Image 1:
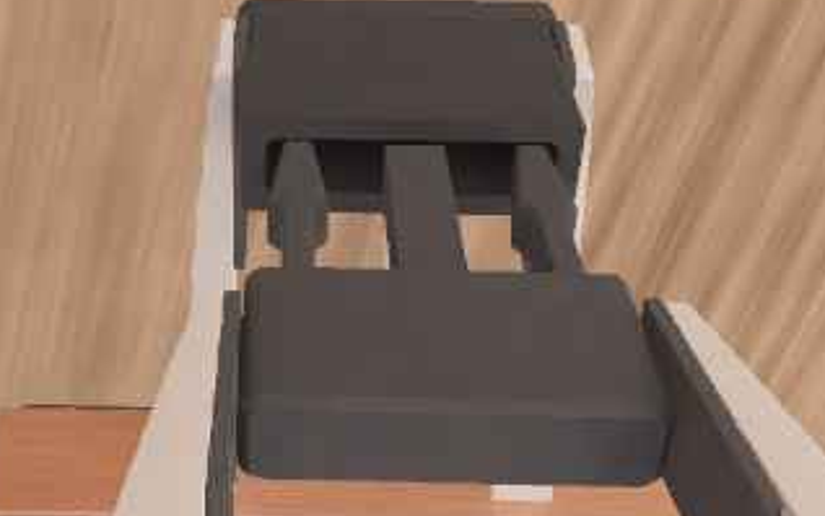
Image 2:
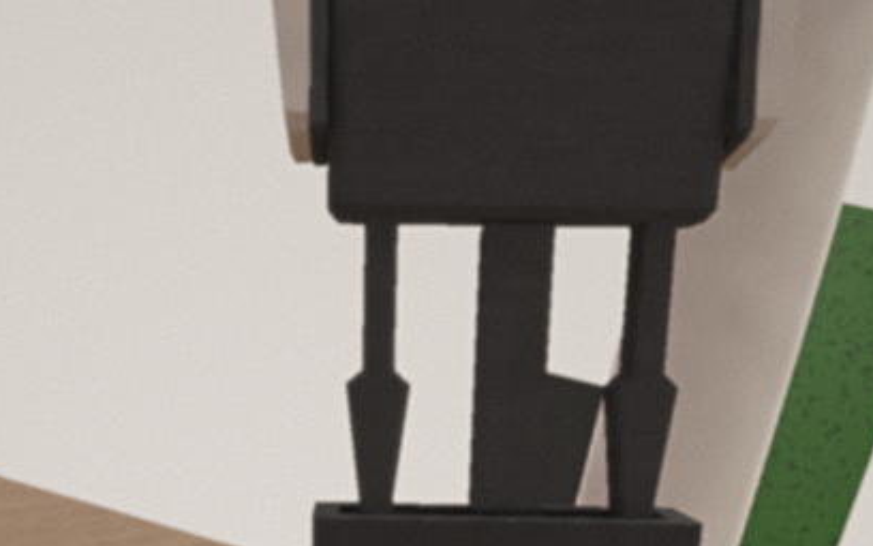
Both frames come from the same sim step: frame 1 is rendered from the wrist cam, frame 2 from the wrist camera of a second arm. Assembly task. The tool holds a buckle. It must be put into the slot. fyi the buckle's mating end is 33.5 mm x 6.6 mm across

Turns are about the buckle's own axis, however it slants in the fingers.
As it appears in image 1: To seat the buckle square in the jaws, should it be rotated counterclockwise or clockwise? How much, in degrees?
0°
